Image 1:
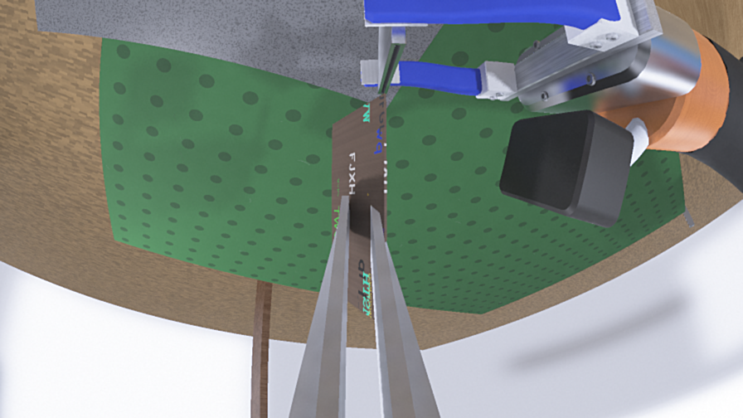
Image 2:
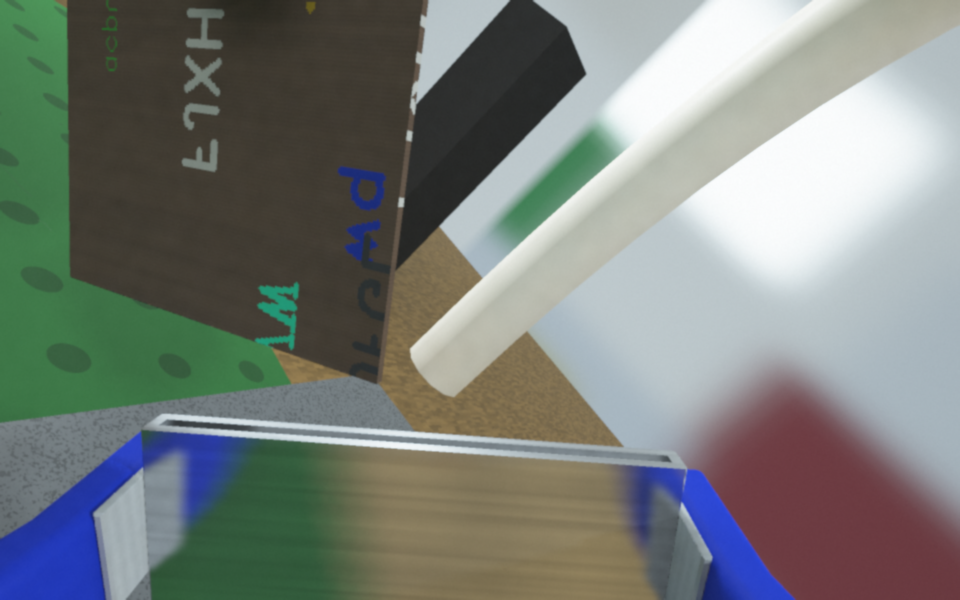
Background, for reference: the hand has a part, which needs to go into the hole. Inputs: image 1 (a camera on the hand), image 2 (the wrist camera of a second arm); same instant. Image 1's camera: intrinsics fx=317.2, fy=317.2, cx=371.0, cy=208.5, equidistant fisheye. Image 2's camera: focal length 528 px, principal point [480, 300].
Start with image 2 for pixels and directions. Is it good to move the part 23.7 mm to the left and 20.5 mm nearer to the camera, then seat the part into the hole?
No. That move goes the wrong way. Tilt the part's tail end 4 deg to the left and 2 deg further from the camera, pivoting on its tip. Turn it 24 deg anticlockwise, as seen from its tail end. Move the part 23.7 mm to the right and 20.5 mm nearer to the camera. Then guide it straight in.

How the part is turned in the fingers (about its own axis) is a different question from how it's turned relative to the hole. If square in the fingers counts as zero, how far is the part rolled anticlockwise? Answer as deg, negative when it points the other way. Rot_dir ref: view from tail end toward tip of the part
-24
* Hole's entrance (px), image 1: [388, 74]
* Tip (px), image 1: [354, 111]
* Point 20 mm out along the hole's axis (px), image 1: [387, 129]
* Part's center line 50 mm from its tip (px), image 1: [354, 225]
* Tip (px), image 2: [202, 322]
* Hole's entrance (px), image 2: [417, 440]
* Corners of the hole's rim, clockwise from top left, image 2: [166, 425], [174, 419], [660, 454], [664, 461]
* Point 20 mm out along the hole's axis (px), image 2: [427, 255]
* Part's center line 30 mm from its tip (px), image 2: [213, 71]
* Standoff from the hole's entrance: 7.9 mm
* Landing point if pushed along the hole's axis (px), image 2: [204, 381]
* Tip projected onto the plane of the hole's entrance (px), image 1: [355, 94]
